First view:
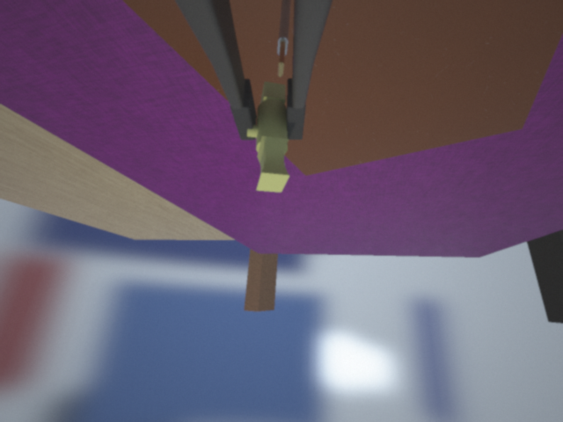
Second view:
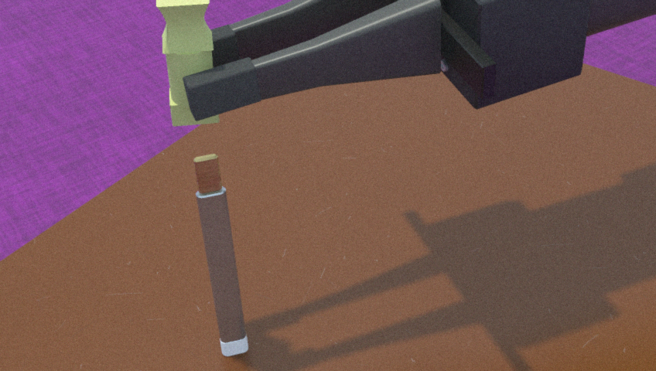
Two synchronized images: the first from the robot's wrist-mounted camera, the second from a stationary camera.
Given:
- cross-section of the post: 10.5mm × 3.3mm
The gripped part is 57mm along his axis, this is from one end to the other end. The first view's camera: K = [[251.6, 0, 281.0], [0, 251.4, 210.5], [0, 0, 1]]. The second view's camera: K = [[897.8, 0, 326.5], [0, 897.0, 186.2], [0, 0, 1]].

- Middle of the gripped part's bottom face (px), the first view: (271, 96)
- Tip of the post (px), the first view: (280, 71)
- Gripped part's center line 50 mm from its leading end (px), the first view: (272, 171)
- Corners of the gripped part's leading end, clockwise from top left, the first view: (264, 80), (285, 84), (278, 109), (259, 106)
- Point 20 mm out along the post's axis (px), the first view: (278, 97)
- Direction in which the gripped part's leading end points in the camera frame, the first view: [-0.01, -0.93, 0.36]
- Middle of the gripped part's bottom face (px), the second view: (195, 116)
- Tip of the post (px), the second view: (205, 156)
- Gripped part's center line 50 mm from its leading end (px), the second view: (184, 11)
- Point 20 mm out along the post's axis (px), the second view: (199, 117)
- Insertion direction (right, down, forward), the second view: [0.04, 0.77, 0.63]
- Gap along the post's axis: 18.6 mm
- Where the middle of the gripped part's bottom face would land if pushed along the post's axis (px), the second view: (201, 151)
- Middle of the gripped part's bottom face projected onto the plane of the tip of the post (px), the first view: (274, 71)

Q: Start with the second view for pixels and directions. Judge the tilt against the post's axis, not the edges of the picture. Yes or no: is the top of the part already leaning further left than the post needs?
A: no

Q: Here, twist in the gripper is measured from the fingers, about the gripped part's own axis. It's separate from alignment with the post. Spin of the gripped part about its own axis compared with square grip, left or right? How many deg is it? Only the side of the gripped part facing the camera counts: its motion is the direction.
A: Left, 14°

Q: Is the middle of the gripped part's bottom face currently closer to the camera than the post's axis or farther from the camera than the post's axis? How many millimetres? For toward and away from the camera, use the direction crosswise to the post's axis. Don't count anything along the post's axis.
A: Farther, 3.8 mm

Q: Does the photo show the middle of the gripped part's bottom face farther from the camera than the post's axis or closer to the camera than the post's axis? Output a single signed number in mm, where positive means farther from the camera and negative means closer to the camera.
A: 3.8

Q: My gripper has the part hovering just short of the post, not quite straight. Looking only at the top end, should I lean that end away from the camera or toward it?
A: Away from the camera.

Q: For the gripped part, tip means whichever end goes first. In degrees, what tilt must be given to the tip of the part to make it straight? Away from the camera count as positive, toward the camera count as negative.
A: -4°

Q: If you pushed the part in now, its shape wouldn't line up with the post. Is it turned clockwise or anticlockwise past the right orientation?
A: It's turned clockwise past it.

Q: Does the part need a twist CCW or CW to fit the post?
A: It needs a 7° twist CCW.

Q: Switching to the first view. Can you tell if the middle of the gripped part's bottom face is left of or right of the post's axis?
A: Left

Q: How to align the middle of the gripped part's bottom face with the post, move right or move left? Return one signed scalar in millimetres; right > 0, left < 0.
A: 3.9

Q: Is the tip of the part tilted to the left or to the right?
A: The tip is tilted to the left.

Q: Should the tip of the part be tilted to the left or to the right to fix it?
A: The tip should be tilted to the right.

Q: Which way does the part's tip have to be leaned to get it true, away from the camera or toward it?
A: Toward

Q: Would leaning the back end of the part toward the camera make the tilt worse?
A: Yes
